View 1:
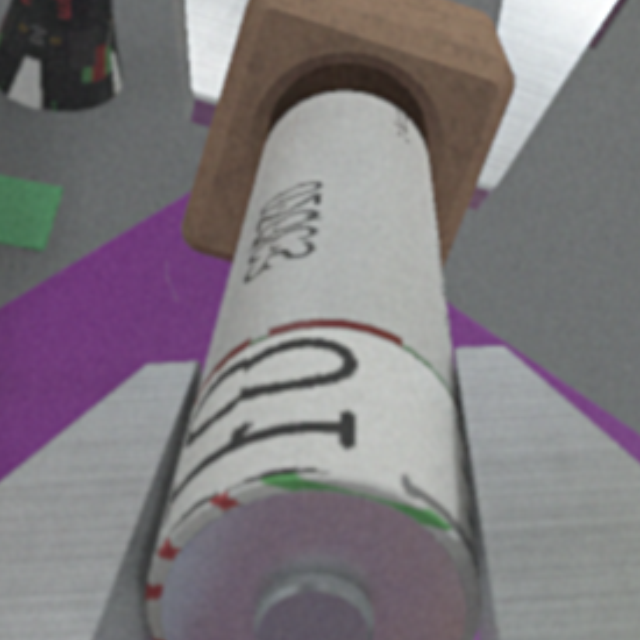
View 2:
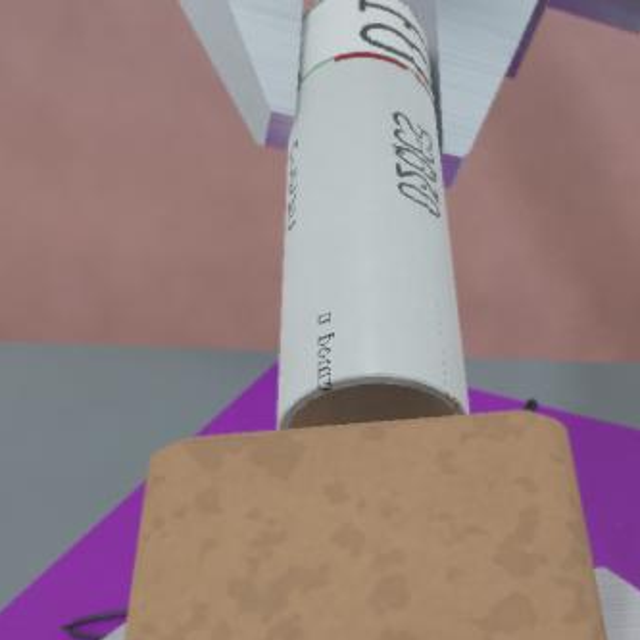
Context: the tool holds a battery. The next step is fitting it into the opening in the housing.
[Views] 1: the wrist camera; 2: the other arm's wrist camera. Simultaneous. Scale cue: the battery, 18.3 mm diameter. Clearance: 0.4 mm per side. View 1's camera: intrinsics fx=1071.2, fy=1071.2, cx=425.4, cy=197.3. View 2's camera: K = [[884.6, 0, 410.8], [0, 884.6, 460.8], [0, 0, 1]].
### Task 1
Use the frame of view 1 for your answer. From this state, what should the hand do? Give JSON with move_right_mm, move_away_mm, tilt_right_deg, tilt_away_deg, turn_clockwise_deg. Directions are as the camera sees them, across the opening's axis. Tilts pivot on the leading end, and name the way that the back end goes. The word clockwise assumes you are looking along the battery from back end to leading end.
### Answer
{"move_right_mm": 0.0, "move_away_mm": 0.0, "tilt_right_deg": 0, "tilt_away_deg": 0, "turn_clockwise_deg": 0}
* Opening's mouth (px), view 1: x=347, y=145
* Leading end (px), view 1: x=345, y=170
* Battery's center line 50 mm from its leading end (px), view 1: x=326, y=446
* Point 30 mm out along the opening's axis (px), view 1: x=339, y=261
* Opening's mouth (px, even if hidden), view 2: x=377, y=509
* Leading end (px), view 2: x=374, y=439
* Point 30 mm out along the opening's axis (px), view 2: x=368, y=273
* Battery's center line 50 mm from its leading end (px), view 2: x=362, y=120
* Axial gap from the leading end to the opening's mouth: 7.7 mm
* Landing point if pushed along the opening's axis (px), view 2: x=377, y=509
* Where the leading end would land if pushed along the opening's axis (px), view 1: x=347, y=145
